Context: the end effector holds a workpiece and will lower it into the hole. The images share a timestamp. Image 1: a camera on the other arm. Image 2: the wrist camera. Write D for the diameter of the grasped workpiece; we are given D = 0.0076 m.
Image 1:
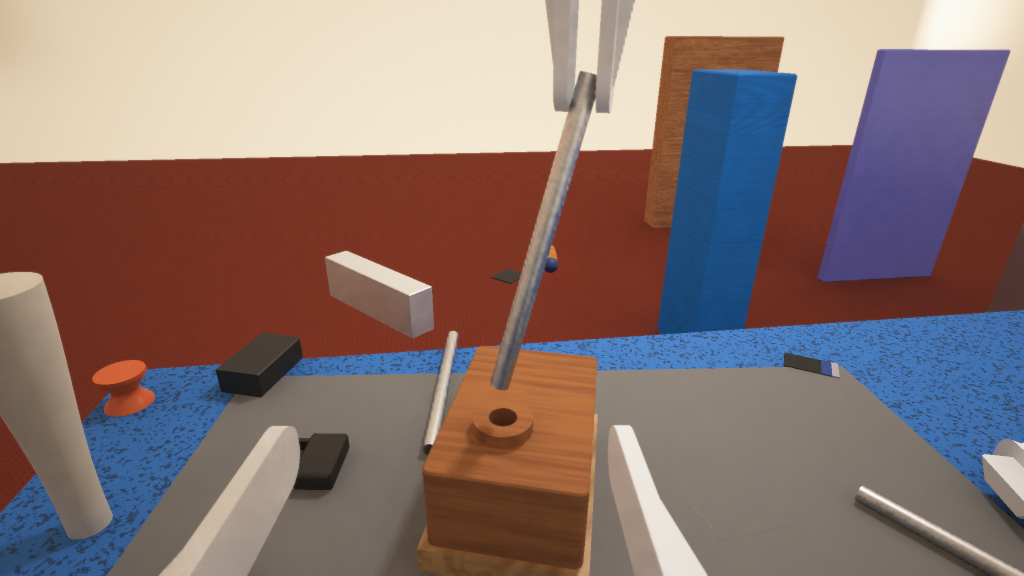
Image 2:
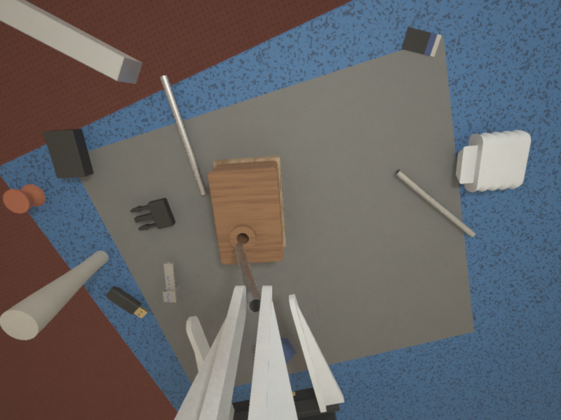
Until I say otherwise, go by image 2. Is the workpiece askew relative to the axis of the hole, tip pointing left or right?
left
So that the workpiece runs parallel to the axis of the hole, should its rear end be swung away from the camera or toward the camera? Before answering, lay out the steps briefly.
Tip at [239, 246]
50 mm back along its center line: [244, 264]
If it were straight, that would be at [229, 278]
The difference has a component of 15.7 px toward the camera
At about 1.22 px/mm, that's 15.7 / 1.22 = 12.9 mm
Its rear end leans asin(12.9 / 50) = 15° that way, so its tip points away from the camera
Answer: away
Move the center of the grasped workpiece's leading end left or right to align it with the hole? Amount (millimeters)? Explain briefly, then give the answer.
Tip at [239, 246], hole at [242, 238]
Gap along the axis ≈ 15.3 mm
Pushed straight in, it lands at [241, 239]
Its miss has a component of 1.1 px left
Scale that way ≈ 1.09 px/mm
Offset = 1.1 / 1.09 = 1.0 mm
Answer: right, 1.0 mm
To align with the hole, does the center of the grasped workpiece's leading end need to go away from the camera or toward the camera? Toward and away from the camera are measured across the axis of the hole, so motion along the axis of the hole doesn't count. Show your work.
Image 2: tip at [239, 246], hole at [242, 238]
Image 1: tip at [499, 385], hole at [503, 417]
Let g be the gap along the axis, d the offset away from image 2's camera, and s the offset to the right in image 2
s ≈ -1.1 mm
In image 2 it looks 7.7 mm out along the axis: 0.44 g + 0.9 d = 7.7
In image 1 it looks 11.9 mm out along the axis: 0.79 g - 0.52 d - 0.33 s = 11.9
Solving: g = 15.3 mm, d = 1.1 mm
Answer: toward
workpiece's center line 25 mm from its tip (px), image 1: [516, 326]
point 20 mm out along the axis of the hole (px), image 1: [503, 374]
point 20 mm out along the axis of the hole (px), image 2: [239, 248]
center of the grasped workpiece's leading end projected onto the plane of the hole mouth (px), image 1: [499, 417]
